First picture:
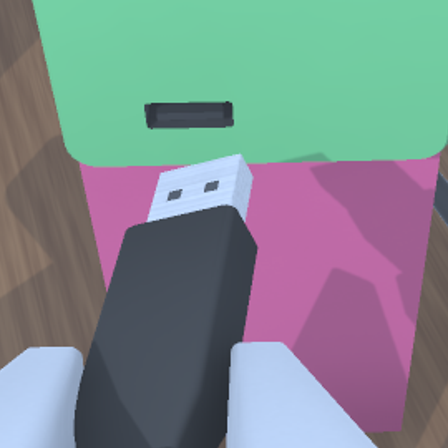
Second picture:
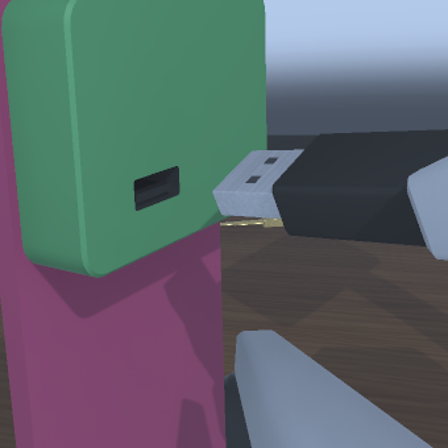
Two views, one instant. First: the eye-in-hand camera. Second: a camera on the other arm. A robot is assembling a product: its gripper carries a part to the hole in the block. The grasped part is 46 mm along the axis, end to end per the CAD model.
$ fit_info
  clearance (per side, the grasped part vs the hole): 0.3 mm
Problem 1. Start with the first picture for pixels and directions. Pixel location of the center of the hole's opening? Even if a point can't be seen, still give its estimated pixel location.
[189, 115]

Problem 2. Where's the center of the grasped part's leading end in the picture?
[206, 174]

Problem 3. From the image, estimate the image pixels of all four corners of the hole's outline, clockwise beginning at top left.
[143, 103], [232, 101], [234, 127], [147, 129]

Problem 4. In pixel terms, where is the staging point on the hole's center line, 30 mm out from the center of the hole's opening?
[180, 282]

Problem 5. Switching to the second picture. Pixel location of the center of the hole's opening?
[157, 187]

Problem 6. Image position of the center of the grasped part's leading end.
[236, 182]

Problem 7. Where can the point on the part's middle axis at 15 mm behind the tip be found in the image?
[321, 183]

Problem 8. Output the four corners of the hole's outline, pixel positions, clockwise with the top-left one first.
[133, 180], [178, 165], [180, 194], [135, 212]

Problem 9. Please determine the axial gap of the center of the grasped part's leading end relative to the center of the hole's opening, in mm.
13.1 mm

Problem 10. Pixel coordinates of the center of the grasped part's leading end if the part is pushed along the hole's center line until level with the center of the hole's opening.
[167, 174]

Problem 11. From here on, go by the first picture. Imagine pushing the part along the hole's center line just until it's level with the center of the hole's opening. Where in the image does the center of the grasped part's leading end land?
[209, 107]

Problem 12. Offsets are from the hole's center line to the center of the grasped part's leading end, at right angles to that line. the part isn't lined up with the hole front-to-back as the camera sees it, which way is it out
forward, toward the camera

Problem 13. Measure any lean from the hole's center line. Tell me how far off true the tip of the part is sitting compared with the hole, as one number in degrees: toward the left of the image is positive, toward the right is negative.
-7.5°

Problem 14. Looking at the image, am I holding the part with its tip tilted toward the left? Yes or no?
No

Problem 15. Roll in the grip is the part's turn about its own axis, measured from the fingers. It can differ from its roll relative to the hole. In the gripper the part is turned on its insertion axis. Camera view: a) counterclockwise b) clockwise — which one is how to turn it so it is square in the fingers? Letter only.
b

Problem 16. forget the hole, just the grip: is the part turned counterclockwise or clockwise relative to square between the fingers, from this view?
counterclockwise

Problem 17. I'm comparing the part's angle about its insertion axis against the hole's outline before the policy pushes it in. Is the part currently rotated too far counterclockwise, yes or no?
Yes.

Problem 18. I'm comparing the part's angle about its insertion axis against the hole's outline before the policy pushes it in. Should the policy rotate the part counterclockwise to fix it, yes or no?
No.

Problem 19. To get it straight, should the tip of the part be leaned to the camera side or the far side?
Lean it 5.2° to the camera side.
